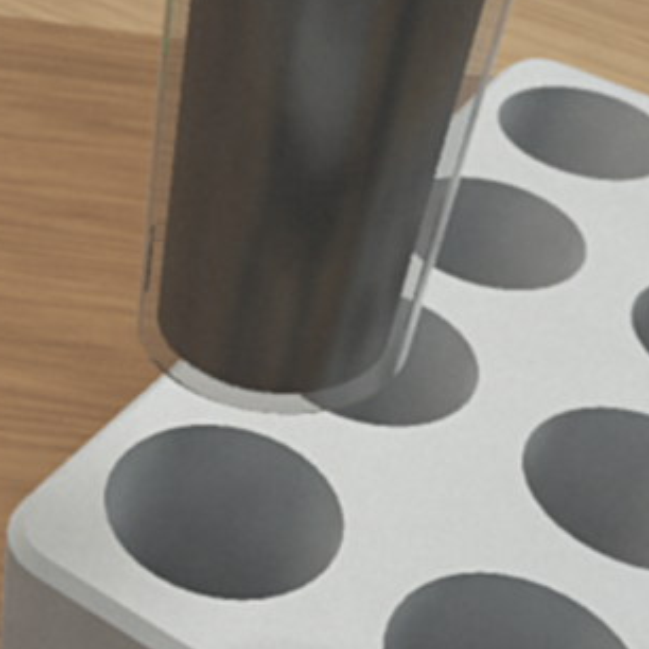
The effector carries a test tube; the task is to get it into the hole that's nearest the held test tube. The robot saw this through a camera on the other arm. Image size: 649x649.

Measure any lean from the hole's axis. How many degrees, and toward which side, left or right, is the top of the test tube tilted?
3.7 degrees, left
